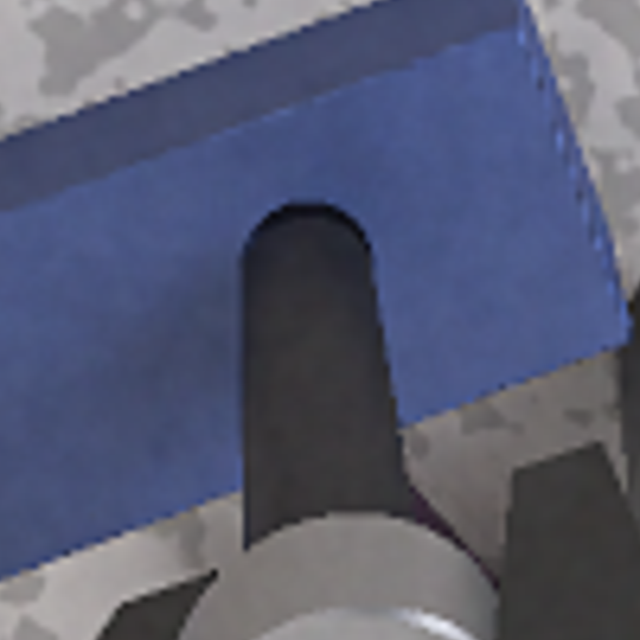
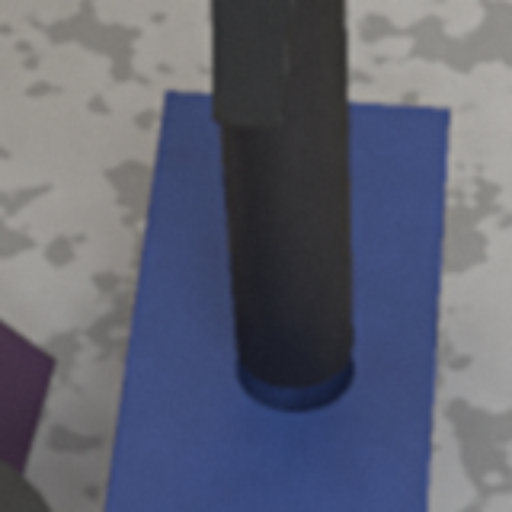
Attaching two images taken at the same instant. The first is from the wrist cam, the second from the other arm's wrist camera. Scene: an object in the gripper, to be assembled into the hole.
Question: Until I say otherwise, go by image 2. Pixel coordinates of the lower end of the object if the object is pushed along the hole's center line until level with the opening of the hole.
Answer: (294, 368)
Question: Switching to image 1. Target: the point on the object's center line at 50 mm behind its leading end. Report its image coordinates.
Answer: (330, 540)
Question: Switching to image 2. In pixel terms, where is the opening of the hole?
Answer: (295, 367)
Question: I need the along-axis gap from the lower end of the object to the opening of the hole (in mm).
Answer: 2.8 mm
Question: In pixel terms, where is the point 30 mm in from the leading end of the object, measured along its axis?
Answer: (285, 153)
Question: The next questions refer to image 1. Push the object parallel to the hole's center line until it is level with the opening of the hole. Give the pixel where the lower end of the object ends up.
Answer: (307, 267)
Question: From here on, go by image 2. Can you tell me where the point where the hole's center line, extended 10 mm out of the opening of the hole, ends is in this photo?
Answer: (297, 301)
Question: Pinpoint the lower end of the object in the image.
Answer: (295, 350)
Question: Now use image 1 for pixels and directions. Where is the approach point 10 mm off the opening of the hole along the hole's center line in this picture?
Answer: (300, 307)
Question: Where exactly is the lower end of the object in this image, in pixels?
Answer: (306, 278)
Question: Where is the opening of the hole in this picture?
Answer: (306, 267)
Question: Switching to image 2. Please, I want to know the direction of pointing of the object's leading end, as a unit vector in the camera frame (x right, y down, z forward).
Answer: [0.04, 0.56, 0.83]
